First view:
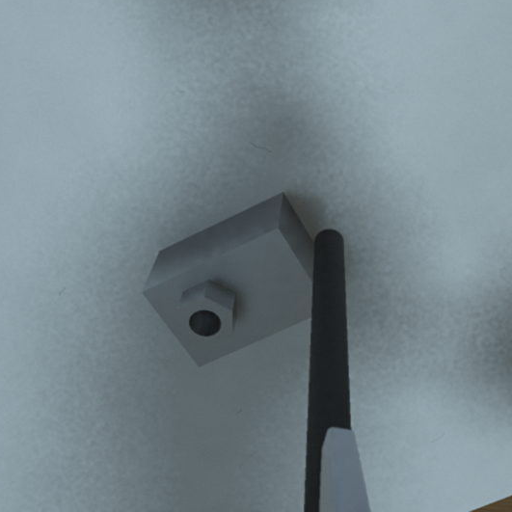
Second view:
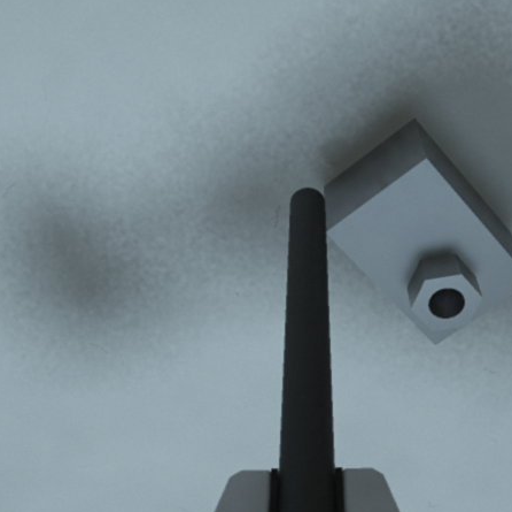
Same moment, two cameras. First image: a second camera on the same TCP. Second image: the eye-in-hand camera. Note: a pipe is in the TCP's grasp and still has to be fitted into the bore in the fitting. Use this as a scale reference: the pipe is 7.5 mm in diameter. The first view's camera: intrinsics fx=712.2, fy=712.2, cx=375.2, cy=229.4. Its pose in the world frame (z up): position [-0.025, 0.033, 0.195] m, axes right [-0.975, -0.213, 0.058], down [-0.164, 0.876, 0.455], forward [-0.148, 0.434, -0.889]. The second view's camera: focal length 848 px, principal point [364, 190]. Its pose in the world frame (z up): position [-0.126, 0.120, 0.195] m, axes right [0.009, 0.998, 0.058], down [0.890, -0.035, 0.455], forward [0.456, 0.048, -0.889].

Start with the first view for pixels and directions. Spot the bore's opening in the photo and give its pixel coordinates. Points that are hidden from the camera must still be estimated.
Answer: [205, 323]
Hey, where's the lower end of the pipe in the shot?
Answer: [329, 242]
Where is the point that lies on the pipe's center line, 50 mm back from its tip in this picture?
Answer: [329, 364]
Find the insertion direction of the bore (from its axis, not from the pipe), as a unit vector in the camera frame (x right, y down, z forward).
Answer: [-0.06, -0.45, 0.89]
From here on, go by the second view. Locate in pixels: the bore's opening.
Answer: [446, 303]
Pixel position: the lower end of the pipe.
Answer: [307, 203]
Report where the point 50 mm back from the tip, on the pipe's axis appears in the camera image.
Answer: [307, 348]
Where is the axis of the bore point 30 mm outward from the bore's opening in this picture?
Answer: [468, 389]
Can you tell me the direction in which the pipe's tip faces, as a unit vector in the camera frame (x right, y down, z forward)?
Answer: [-0.06, -0.45, 0.89]
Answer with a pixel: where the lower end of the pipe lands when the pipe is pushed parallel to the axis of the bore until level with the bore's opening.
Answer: [307, 200]
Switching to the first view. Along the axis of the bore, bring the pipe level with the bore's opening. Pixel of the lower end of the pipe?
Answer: [329, 239]
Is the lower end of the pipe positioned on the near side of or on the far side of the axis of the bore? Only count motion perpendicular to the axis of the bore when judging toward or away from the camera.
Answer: Near side
